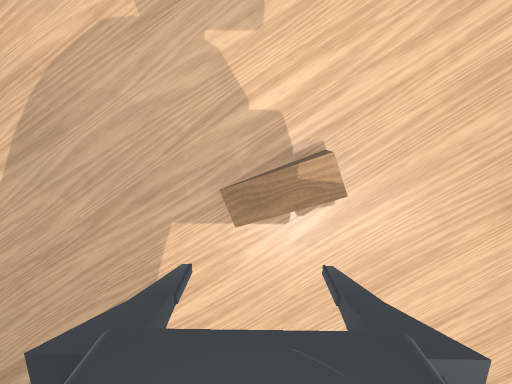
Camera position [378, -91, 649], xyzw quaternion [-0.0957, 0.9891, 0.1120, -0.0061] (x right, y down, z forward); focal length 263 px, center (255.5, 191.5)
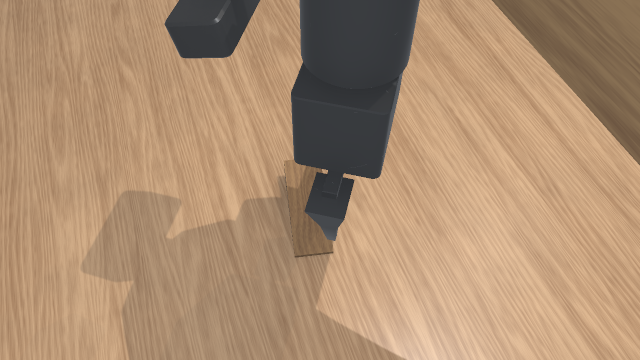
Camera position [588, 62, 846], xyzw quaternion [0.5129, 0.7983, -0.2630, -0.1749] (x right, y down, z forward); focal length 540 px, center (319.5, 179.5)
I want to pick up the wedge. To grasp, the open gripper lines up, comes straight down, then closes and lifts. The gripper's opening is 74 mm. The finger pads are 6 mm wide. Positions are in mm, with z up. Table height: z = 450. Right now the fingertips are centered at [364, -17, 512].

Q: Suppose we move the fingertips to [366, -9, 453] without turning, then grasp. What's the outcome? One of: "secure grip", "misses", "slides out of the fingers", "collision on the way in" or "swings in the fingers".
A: misses
